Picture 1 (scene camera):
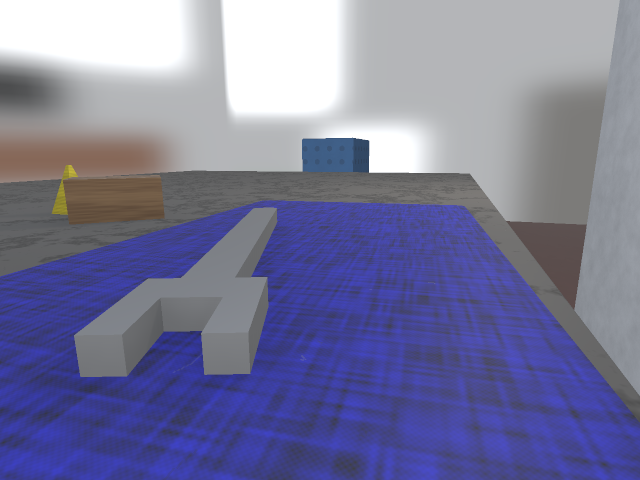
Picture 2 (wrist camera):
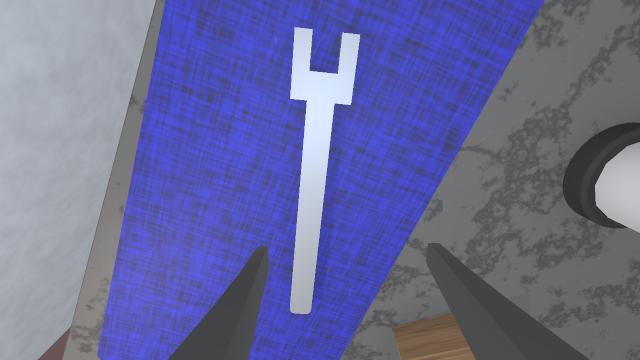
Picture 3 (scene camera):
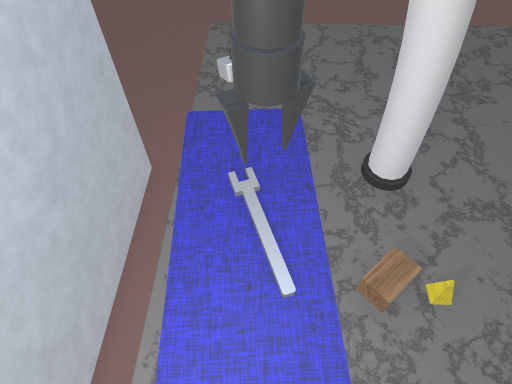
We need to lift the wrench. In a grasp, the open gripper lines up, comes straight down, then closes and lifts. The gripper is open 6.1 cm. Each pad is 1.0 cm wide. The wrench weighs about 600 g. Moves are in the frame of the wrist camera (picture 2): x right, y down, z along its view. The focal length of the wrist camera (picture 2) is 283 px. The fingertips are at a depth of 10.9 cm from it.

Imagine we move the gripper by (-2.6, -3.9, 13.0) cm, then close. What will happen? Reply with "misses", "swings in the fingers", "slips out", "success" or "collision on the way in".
success
